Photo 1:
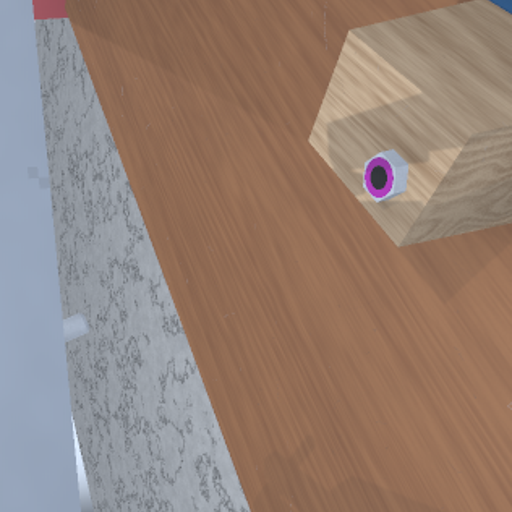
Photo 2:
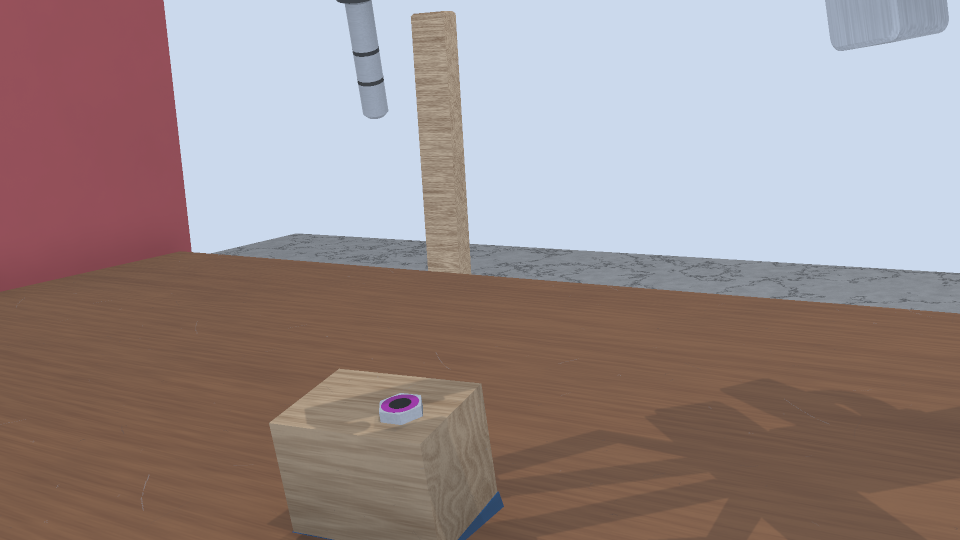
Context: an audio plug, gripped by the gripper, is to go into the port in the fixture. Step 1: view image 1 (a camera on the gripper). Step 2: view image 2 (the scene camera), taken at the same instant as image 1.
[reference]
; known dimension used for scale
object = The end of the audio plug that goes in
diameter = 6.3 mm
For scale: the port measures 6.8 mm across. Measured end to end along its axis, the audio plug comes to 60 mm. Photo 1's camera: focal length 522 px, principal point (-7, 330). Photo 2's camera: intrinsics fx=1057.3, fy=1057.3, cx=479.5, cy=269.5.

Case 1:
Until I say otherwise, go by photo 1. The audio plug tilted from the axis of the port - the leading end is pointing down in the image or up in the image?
Up
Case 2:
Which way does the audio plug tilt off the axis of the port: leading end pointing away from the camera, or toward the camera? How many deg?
Toward, 3°
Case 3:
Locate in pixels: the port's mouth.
(378, 177)
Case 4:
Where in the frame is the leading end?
(86, 321)
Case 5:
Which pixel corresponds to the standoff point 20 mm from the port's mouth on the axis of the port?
(307, 193)
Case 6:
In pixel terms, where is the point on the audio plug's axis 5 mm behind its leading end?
(71, 328)
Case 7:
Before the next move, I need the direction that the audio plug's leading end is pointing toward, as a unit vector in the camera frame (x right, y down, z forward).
[0.90, -0.41, -0.12]
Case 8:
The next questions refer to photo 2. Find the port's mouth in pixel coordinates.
(400, 403)
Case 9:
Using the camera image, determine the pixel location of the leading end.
(376, 115)
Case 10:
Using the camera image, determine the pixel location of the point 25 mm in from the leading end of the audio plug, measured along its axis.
(360, 17)
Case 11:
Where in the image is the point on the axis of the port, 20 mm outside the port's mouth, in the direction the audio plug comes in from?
(389, 341)
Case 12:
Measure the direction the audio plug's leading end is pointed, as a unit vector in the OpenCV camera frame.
[0.09, 0.84, 0.53]
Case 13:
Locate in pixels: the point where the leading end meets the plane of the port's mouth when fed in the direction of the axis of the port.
(430, 433)
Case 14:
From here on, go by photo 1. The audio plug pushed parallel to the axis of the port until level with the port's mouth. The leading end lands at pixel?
(394, 256)
